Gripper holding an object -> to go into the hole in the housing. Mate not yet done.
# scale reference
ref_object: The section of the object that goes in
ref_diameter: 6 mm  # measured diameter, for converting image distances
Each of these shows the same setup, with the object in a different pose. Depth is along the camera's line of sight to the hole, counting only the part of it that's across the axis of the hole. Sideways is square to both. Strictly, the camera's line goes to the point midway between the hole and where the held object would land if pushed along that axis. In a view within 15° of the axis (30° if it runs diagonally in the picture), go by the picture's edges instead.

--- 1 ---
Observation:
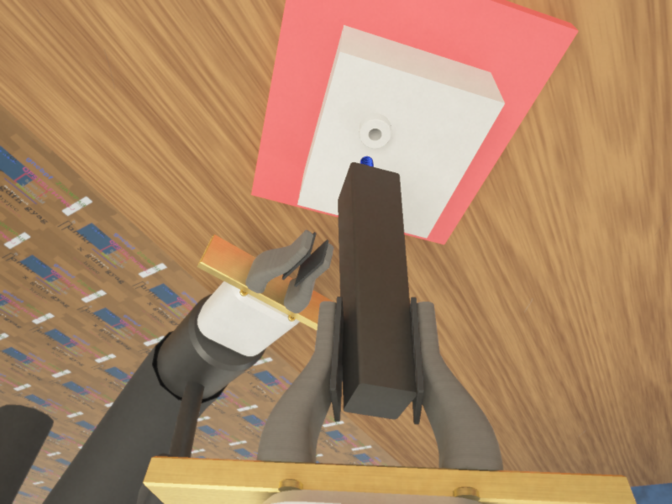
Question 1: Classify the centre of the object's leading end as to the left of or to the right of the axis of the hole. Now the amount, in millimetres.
4 mm left
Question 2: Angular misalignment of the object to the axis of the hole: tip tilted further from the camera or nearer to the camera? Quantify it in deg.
0.2° further
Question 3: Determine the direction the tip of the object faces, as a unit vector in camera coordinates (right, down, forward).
[0.03, -0.70, 0.71]

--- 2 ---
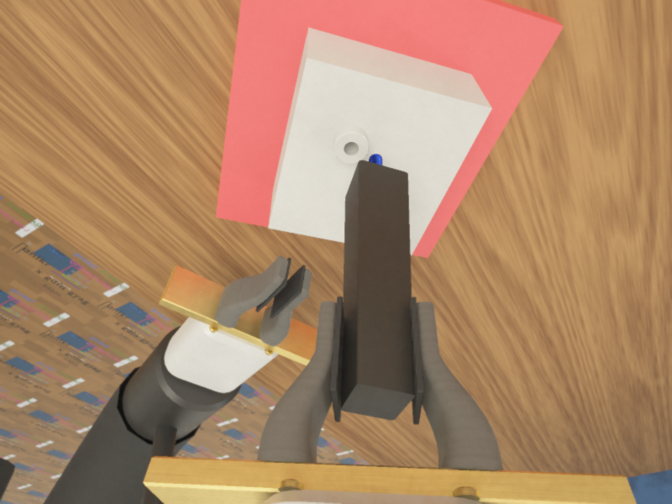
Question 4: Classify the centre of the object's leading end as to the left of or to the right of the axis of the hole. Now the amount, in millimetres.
10 mm right
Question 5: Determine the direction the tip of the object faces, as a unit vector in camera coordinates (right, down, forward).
[0.07, -0.71, 0.70]

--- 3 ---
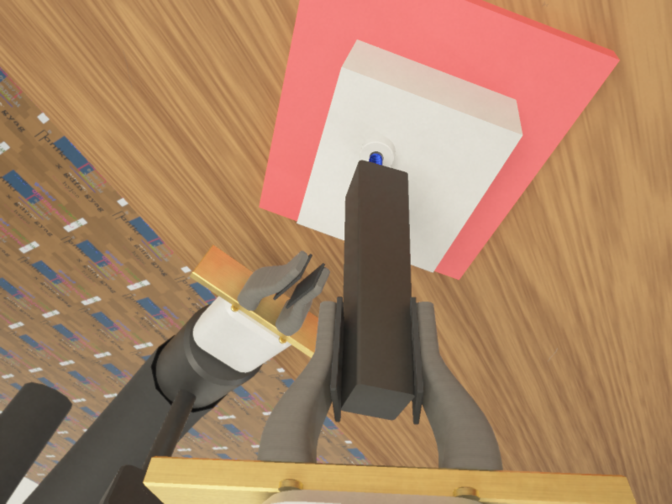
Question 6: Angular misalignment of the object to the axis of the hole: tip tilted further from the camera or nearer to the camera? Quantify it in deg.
0.4° nearer
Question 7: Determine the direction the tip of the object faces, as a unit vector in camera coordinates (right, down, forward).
[0.07, -0.71, 0.70]

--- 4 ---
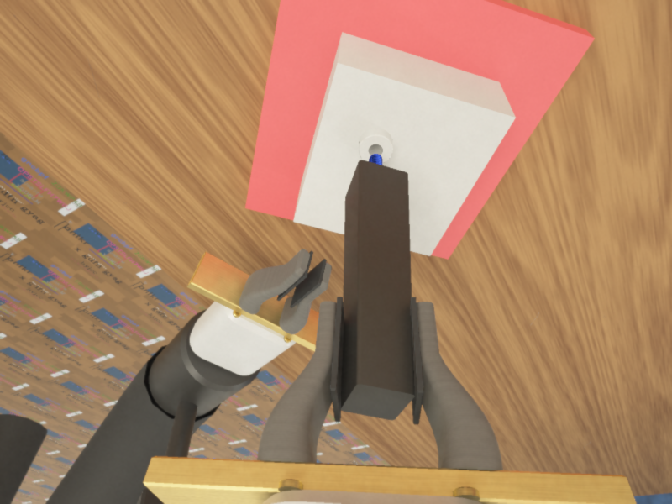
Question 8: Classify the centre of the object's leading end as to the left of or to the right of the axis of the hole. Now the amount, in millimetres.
0 mm
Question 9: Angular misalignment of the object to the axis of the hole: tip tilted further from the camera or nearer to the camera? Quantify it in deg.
0.0°
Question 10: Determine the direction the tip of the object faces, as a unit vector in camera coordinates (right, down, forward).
[0.07, -0.71, 0.70]

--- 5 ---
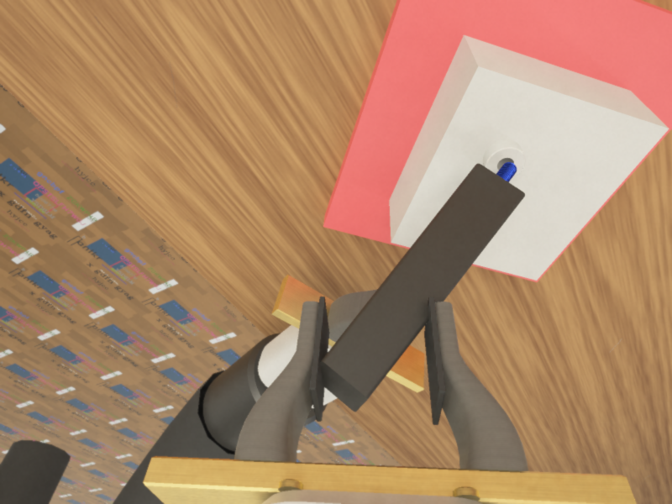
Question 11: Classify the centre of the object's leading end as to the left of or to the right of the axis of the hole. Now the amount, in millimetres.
1 mm right
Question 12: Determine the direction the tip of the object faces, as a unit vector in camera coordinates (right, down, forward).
[0.60, -0.62, 0.50]

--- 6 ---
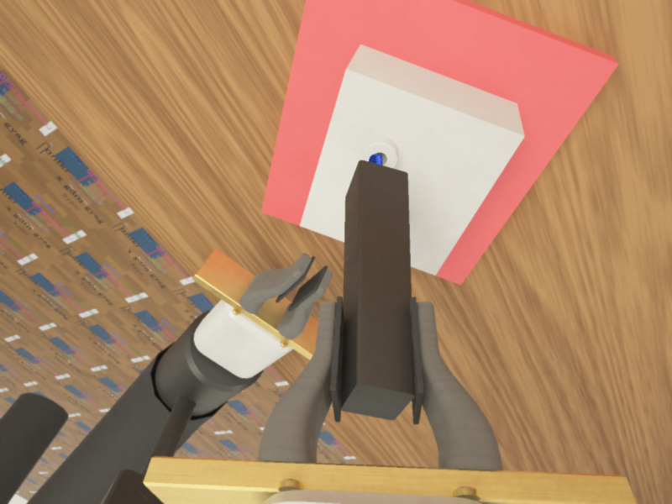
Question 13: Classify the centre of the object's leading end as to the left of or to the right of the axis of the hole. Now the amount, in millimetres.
2 mm left
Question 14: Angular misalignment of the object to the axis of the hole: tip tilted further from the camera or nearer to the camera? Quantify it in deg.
2.3° nearer
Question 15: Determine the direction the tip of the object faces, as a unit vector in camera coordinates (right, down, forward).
[0.07, -0.71, 0.70]

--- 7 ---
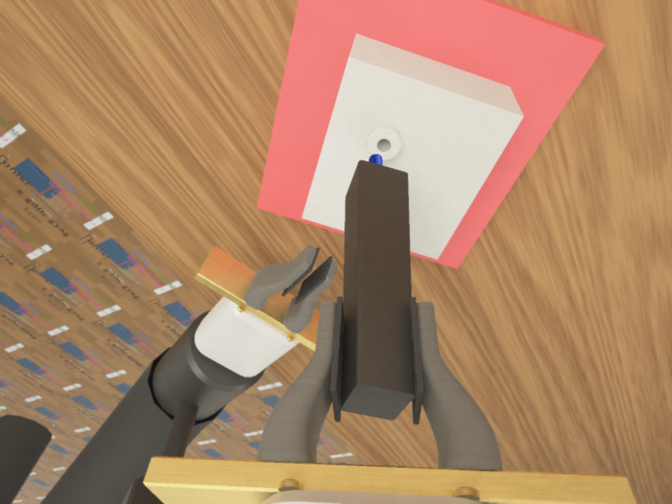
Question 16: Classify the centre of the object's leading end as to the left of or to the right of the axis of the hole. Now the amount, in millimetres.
3 mm left
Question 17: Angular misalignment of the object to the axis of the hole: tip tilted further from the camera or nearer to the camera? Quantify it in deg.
3.9° nearer
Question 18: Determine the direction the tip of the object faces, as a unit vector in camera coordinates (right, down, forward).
[0.07, -0.71, 0.70]

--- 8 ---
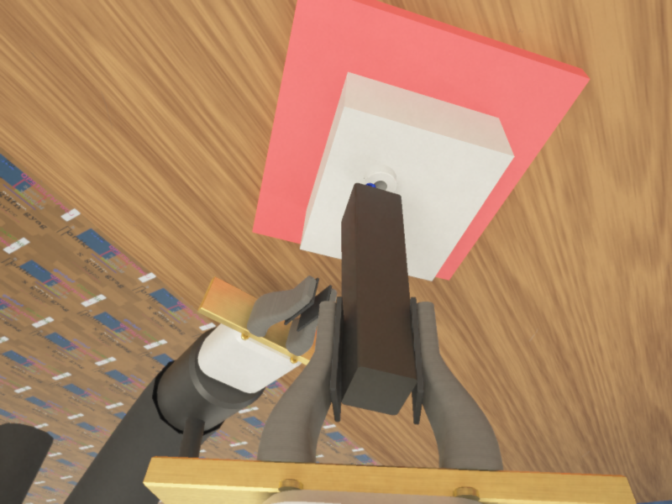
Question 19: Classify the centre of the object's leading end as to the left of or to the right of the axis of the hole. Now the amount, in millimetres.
5 mm left
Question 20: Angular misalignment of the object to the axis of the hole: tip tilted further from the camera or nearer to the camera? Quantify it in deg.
9.8° further
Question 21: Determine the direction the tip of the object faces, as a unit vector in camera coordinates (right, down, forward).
[0.05, -0.58, 0.81]
